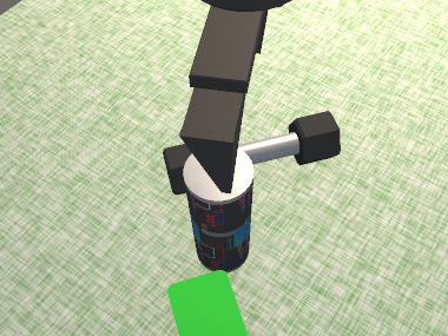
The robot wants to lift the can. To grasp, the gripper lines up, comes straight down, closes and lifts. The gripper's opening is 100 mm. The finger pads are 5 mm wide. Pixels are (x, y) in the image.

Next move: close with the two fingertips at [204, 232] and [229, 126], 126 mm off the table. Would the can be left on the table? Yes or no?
No
